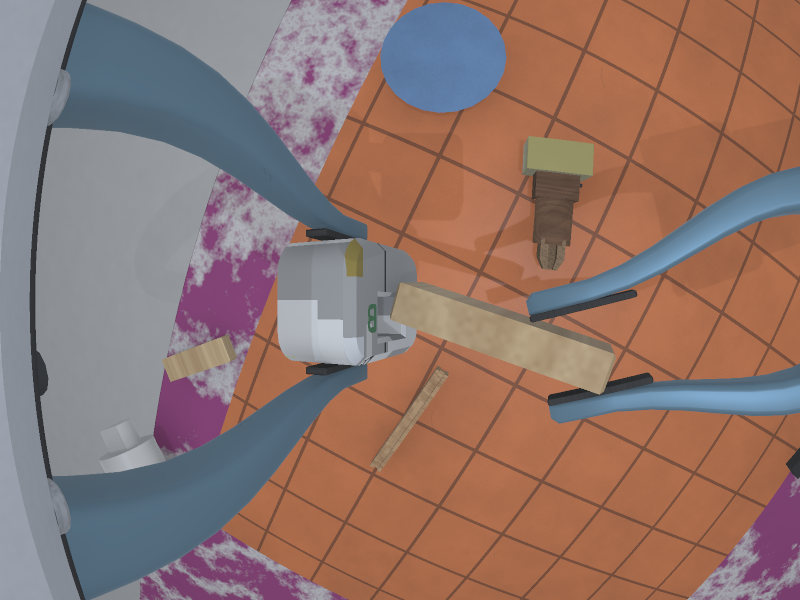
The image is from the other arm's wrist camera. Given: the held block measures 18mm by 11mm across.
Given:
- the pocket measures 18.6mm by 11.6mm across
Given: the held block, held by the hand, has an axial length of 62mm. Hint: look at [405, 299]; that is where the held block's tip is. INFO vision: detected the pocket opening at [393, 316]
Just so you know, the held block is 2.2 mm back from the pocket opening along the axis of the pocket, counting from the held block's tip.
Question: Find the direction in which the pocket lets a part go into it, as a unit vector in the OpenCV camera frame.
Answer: [-0.92, 0.00, 0.38]
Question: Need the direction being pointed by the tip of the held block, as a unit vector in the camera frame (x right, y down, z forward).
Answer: [-0.88, -0.30, 0.38]
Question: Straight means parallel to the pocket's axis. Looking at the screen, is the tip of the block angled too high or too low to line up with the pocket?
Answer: Too high
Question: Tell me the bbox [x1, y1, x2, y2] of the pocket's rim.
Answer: [379, 296, 404, 338]
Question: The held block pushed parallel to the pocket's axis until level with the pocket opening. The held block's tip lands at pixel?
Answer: [398, 299]
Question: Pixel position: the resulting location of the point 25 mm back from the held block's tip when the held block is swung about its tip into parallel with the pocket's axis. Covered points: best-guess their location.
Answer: [488, 298]
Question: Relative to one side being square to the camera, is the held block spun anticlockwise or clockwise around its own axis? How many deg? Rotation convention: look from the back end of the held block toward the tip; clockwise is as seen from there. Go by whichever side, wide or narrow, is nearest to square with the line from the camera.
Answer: Anticlockwise, 9°
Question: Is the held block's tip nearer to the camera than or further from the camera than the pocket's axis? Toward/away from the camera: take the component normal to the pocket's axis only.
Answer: Further
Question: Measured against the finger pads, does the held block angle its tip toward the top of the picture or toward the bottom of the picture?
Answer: Up
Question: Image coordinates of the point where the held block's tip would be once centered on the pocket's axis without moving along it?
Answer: [400, 316]
